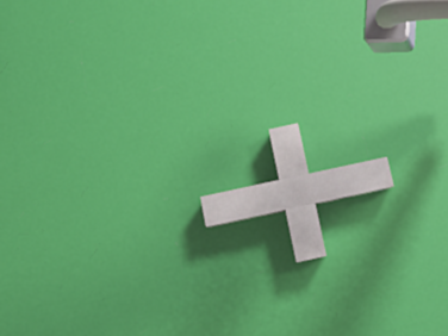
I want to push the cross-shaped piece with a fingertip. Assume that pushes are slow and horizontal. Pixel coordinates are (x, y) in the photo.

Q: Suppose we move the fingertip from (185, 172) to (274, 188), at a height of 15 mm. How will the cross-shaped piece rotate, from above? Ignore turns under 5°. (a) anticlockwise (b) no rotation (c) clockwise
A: a
